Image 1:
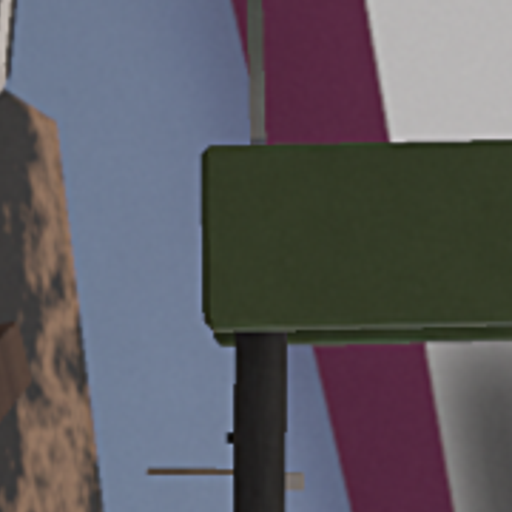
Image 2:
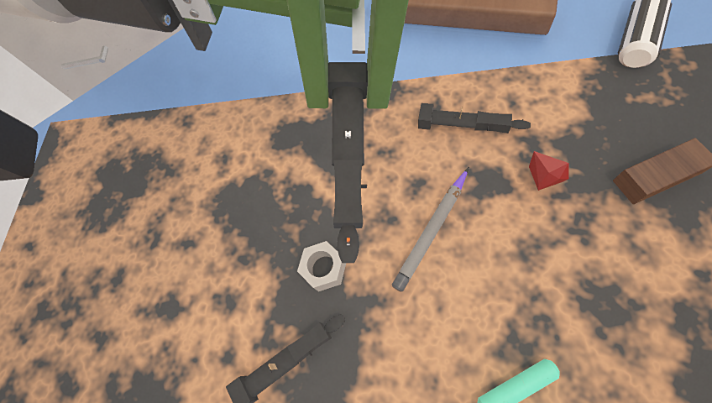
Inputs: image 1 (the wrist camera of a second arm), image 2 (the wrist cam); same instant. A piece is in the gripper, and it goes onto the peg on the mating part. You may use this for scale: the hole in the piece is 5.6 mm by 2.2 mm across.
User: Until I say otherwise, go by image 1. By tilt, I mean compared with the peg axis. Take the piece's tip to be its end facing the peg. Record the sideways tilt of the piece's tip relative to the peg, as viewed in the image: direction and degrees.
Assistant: Right, 2°
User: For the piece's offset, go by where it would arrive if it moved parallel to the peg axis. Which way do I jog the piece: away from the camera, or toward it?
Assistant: away
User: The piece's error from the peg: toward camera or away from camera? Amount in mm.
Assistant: Toward camera, 4.5 mm.
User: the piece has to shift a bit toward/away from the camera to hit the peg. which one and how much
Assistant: away, 4.5 mm
